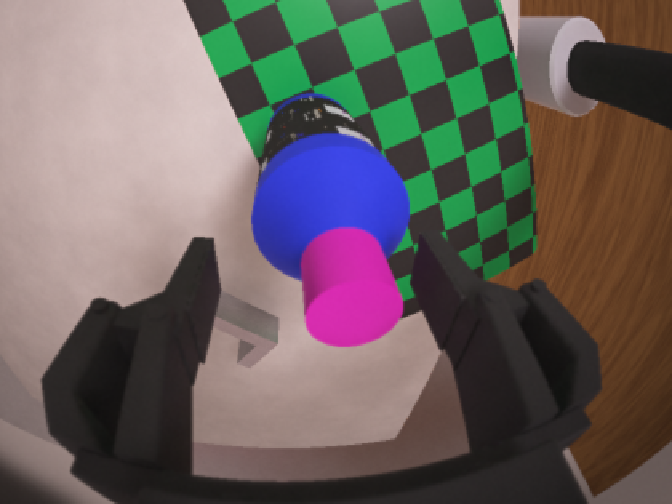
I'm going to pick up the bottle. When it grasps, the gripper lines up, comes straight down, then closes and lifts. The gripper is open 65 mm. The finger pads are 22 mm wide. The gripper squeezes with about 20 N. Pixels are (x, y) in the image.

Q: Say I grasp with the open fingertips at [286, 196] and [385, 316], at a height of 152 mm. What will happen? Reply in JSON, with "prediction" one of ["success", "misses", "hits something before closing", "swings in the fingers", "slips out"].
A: {"prediction": "success"}
